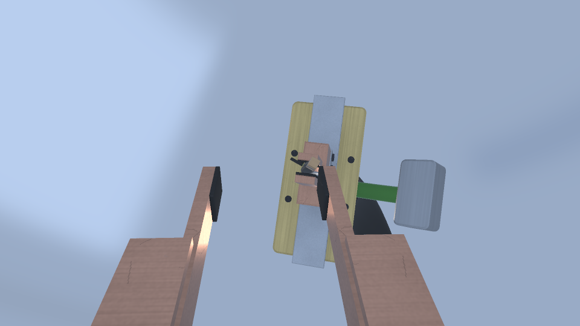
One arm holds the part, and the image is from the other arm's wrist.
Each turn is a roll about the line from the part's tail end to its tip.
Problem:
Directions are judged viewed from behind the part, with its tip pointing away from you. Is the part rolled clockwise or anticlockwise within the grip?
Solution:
Anticlockwise

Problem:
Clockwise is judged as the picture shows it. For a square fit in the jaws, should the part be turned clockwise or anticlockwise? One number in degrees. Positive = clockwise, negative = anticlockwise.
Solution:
-22

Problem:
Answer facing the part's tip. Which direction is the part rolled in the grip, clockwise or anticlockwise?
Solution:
Clockwise
